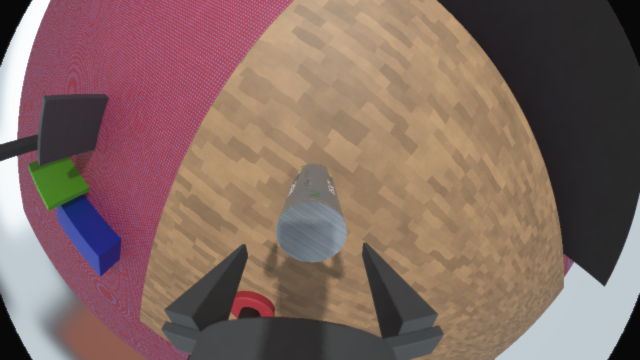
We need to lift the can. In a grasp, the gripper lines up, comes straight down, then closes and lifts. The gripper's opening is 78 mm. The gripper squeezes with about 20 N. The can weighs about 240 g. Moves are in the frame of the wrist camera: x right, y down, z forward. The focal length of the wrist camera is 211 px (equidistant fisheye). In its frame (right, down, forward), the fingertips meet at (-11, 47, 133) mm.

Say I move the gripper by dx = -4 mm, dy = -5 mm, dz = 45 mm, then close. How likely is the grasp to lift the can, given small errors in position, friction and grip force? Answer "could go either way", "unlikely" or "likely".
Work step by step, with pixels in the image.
Open fingertips: (258, 228) and (347, 227)
Their height above the table: 110 mm
Way in: clear.
The fingers overlap it by 24 mm from their tips.
Width at the pads: 54 mm
Once gripped, the pads press on it head-on.
Weight: about 240 g
Center of mass: (312, 201), 8 mm horizontally from the middle of where it's gripped
The pads can hold that.
Answer: likely
